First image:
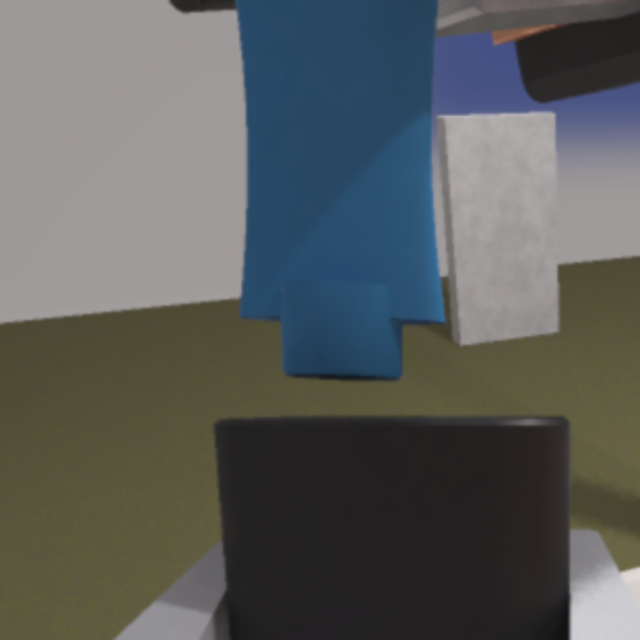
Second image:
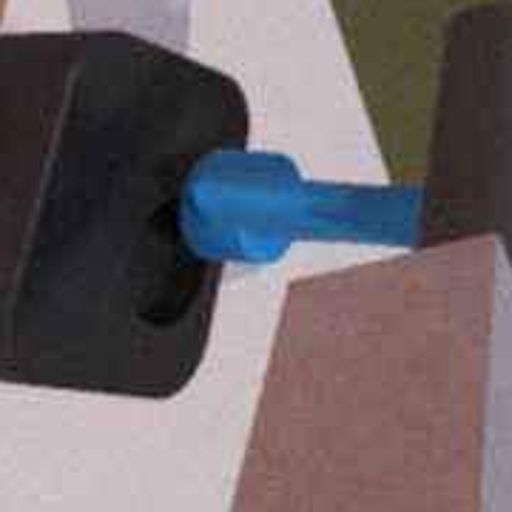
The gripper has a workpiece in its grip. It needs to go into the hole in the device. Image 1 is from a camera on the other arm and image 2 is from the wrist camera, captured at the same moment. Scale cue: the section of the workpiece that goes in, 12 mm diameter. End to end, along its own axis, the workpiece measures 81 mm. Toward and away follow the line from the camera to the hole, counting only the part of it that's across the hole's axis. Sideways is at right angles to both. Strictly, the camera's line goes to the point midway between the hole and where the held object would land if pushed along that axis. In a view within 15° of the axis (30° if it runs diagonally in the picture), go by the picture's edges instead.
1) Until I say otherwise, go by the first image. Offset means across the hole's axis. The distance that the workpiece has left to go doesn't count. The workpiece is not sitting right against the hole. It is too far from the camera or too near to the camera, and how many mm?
Too near to the camera, by 6.3 mm.

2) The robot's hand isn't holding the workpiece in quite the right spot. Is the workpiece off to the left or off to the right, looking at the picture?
It's off to the left.

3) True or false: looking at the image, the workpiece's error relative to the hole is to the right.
False

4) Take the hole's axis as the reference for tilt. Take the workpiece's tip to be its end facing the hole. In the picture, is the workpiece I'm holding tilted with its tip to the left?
Yes

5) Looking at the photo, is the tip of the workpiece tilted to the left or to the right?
To the left.

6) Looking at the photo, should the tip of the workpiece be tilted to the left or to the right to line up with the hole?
To the right.
